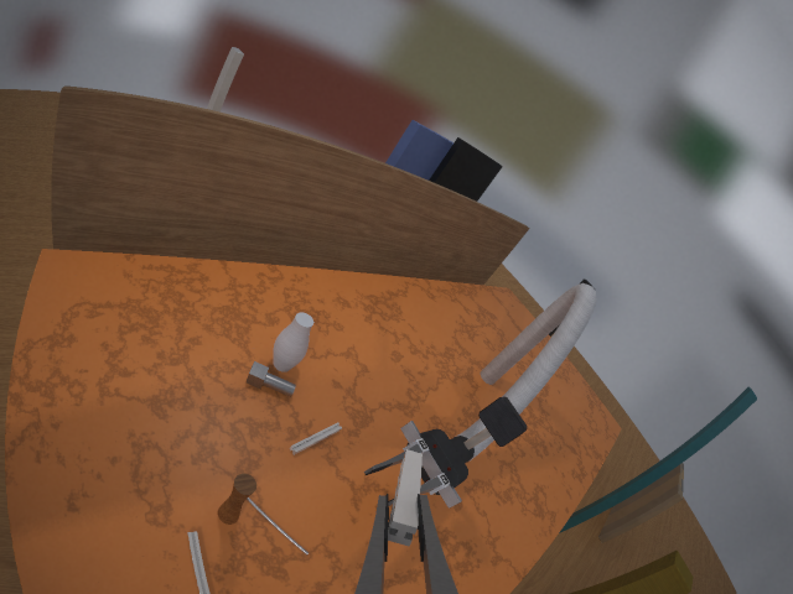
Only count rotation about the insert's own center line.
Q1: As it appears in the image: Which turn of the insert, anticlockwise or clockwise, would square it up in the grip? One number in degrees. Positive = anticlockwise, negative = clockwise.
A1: 18

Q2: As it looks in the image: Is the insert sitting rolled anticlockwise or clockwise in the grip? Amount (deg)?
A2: clockwise, 18°
